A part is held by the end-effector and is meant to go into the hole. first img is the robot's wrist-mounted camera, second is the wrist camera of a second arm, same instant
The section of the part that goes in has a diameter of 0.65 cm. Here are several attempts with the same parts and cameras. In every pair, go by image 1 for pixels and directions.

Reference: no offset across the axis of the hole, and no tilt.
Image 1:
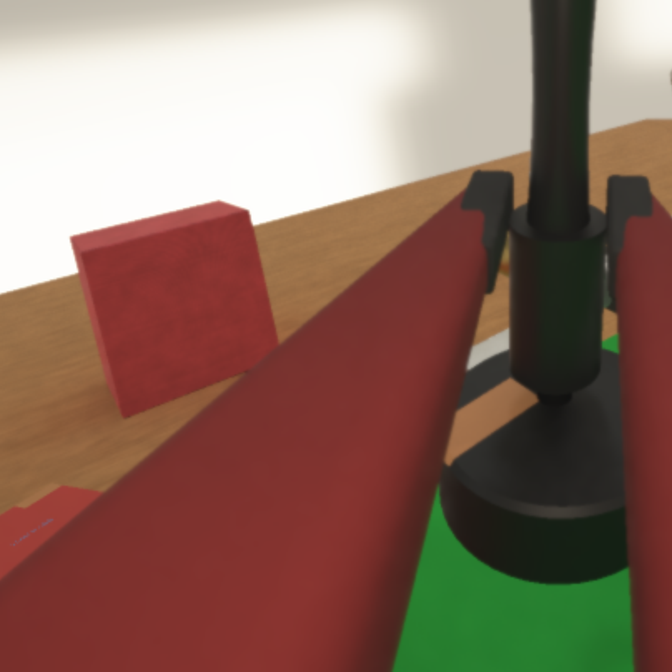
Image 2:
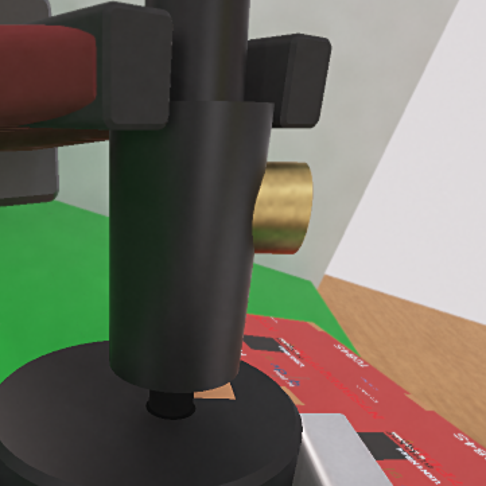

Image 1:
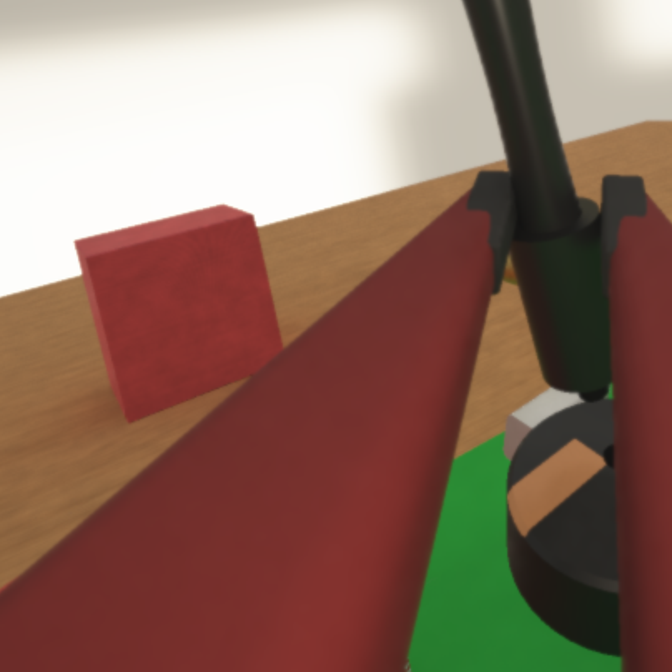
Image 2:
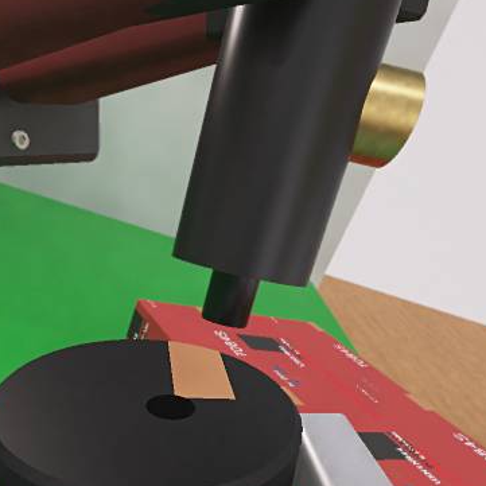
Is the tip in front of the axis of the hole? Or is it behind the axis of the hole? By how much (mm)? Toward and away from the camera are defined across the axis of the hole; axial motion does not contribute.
3.0 mm behind
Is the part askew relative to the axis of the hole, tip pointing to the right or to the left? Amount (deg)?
14 degrees right
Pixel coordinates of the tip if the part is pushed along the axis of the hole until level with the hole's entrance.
(591, 443)

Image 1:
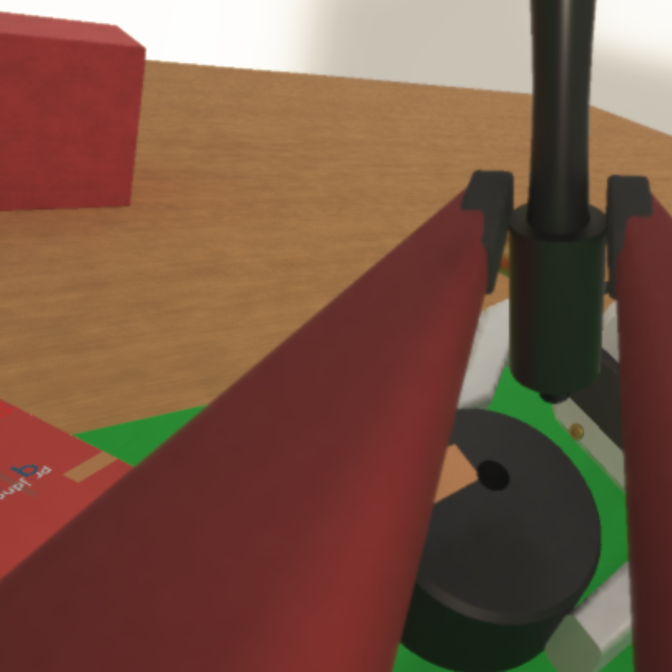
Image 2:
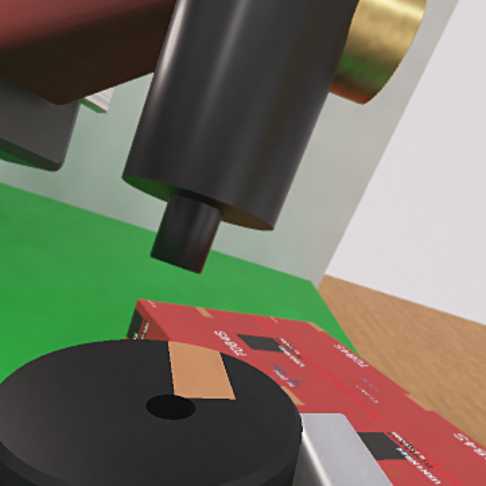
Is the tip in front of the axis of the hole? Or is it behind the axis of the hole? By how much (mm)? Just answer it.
4.4 mm behind
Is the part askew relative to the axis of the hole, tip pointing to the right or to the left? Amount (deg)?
21 degrees right
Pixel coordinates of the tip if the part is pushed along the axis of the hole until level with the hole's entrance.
(514, 469)

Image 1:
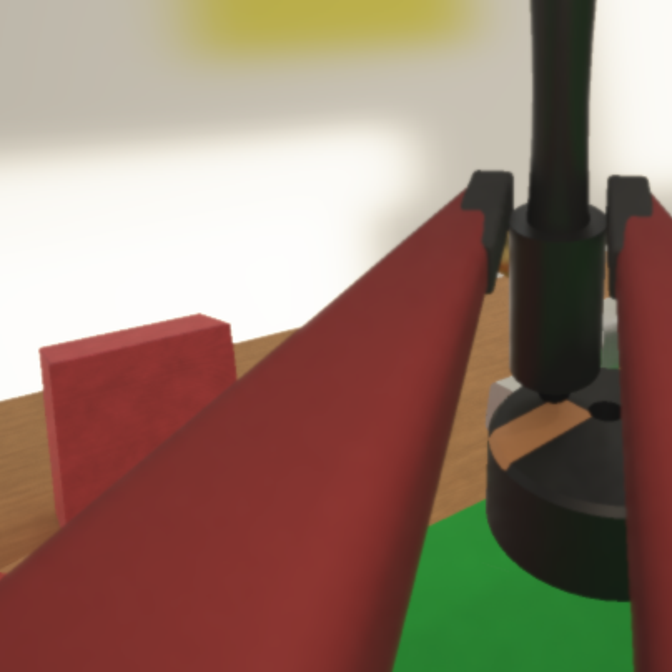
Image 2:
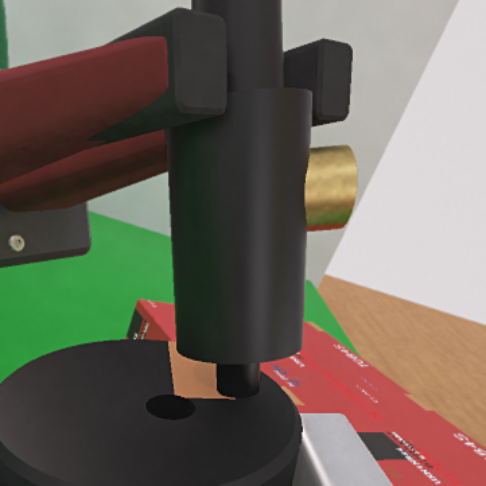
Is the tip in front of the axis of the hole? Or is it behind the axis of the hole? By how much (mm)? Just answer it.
3.7 mm behind
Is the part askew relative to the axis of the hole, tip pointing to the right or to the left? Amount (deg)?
1 degree right
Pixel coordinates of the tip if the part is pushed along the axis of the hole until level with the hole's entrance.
(554, 397)

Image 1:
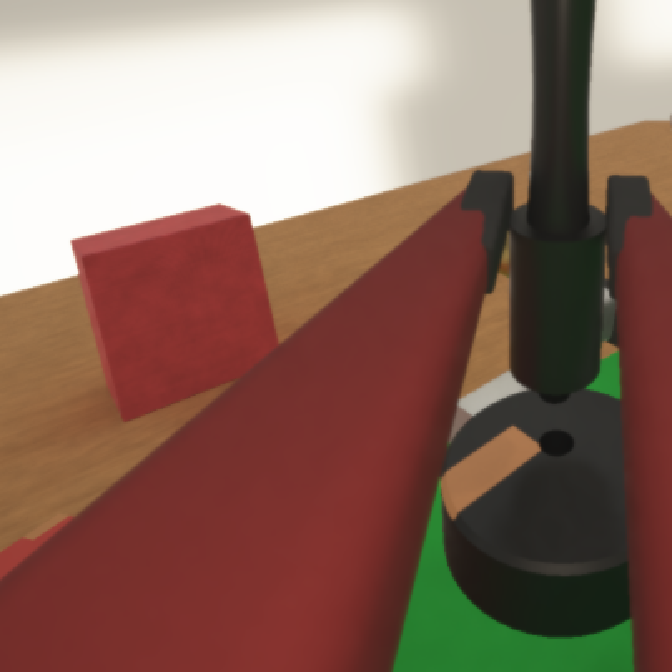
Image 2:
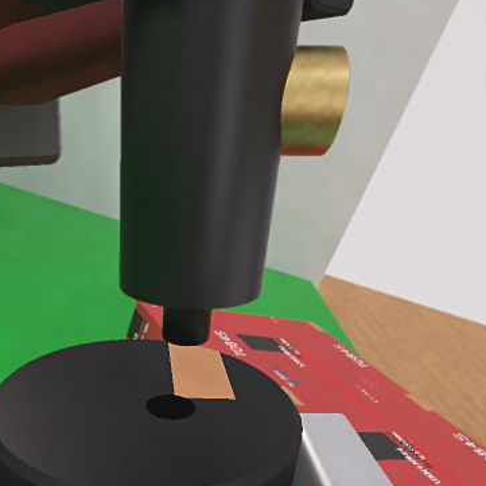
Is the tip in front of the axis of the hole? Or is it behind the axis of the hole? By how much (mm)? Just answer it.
1.3 mm behind
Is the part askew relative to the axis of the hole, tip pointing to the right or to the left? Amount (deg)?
0 degrees
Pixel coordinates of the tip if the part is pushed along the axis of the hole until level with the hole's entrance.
(553, 438)
